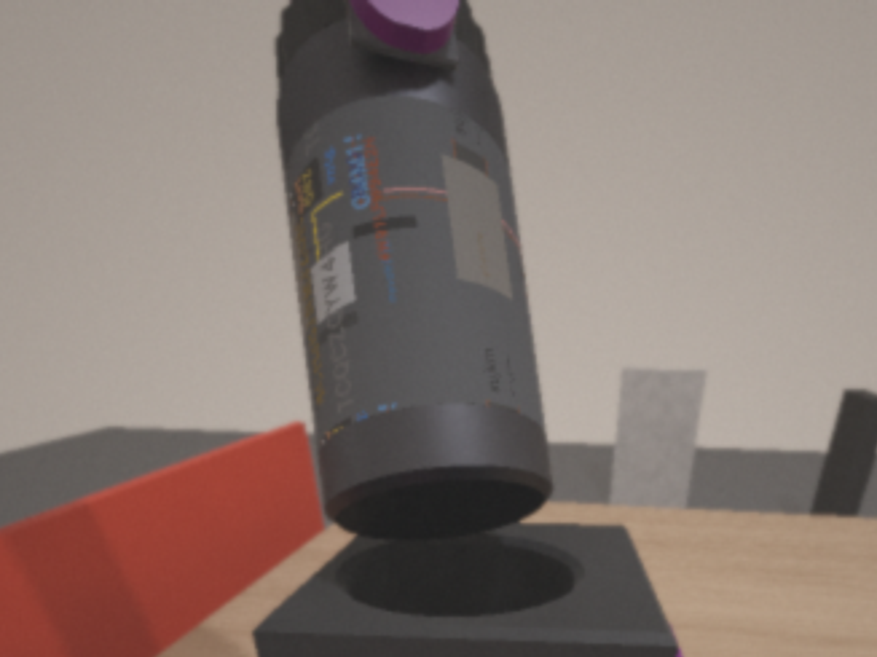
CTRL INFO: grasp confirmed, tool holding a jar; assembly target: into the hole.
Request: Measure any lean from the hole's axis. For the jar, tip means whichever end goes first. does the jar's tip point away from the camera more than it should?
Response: no
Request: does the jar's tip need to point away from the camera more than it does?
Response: yes
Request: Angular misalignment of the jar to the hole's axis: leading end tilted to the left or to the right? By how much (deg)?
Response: right, 5°
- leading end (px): (443, 514)
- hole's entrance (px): (461, 567)
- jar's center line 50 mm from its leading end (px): (415, 299)
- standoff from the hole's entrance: 11.7 mm
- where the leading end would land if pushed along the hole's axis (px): (445, 564)
